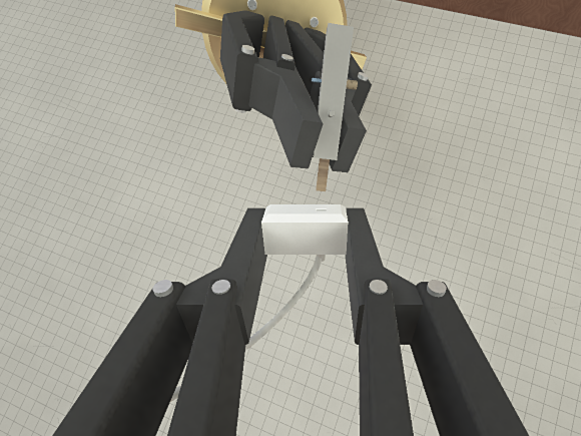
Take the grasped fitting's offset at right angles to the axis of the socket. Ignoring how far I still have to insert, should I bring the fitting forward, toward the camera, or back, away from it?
I should bring it forward.

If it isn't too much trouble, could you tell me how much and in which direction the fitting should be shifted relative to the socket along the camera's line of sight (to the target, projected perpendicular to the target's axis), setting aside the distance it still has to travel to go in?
2.3 mm toward the camera

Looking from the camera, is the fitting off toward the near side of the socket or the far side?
Far side

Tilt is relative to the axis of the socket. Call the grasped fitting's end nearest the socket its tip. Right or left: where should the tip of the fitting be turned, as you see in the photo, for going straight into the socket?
right

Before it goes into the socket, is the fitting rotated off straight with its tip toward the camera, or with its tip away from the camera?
It's rotated with its tip toward the camera.

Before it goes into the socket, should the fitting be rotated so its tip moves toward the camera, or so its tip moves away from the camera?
It should be rotated so its tip moves away from the camera.
